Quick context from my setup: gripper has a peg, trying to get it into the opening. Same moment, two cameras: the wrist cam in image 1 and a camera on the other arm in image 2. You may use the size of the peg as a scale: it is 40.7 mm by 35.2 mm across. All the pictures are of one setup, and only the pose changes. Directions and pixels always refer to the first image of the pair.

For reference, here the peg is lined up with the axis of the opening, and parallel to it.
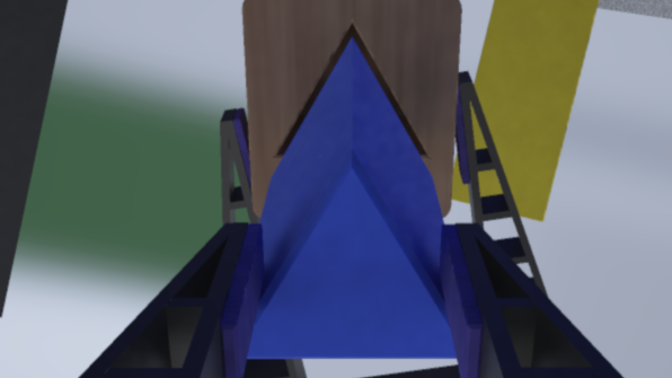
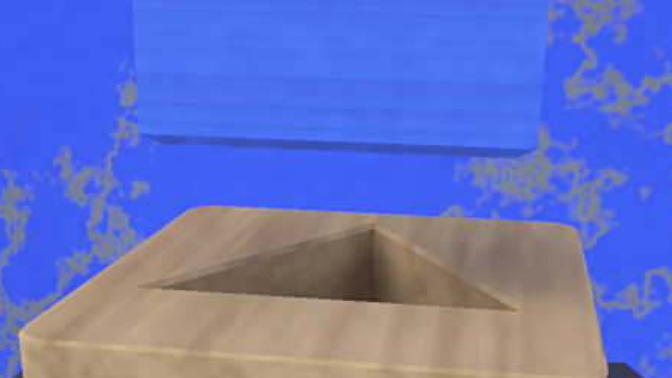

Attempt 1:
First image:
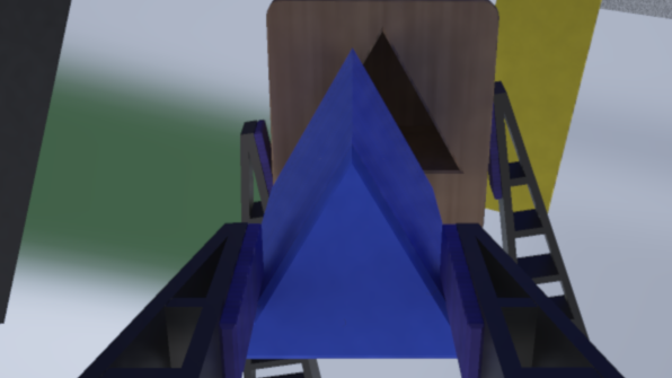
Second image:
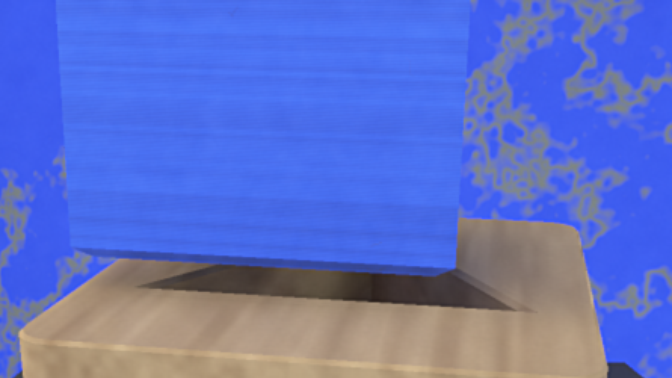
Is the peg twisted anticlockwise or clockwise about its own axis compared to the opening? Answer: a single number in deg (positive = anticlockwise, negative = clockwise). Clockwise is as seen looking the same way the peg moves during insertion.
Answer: 0
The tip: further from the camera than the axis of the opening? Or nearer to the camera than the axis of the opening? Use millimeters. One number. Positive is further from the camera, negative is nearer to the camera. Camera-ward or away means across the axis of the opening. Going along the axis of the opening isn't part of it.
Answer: 2.5
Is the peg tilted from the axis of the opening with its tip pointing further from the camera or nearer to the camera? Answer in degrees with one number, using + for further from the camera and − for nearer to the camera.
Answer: 2
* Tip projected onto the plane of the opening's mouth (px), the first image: (352, 137)
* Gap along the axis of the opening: 3.0 mm

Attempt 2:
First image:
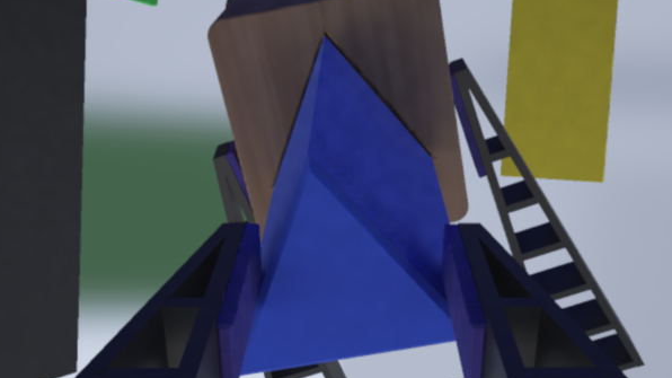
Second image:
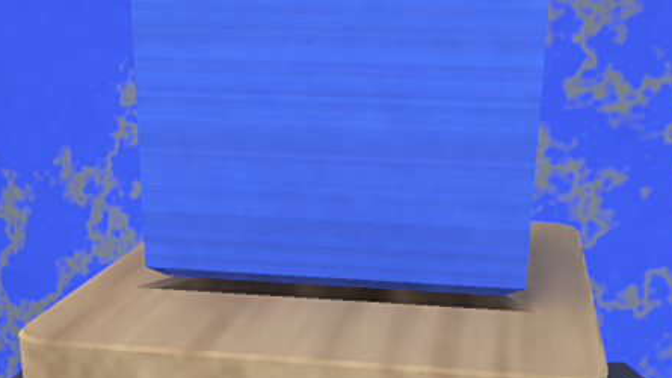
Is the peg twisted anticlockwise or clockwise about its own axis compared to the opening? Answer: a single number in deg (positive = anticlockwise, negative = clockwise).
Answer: 0
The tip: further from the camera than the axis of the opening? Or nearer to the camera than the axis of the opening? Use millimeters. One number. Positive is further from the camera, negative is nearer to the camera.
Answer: 0.0
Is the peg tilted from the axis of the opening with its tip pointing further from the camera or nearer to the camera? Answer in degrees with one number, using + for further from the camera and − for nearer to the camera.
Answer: 0
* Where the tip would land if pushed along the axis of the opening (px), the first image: (343, 126)
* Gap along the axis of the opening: 1.1 mm

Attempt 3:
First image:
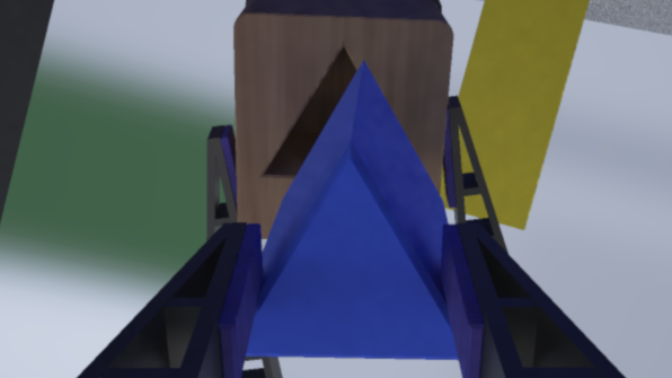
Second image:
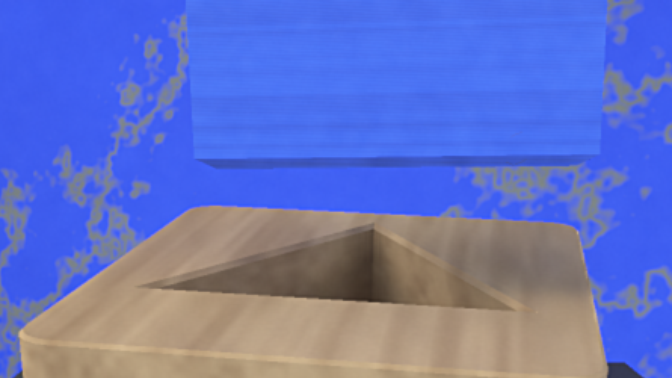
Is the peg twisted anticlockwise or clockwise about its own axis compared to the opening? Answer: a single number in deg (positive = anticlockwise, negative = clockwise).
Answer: 2
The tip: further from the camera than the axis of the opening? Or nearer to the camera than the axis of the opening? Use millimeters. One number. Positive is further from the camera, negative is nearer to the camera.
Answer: 0.5
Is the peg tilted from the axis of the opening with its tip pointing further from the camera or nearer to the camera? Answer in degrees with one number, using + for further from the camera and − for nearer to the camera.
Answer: 5
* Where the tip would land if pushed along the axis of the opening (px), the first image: (362, 137)
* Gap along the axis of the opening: 13.0 mm
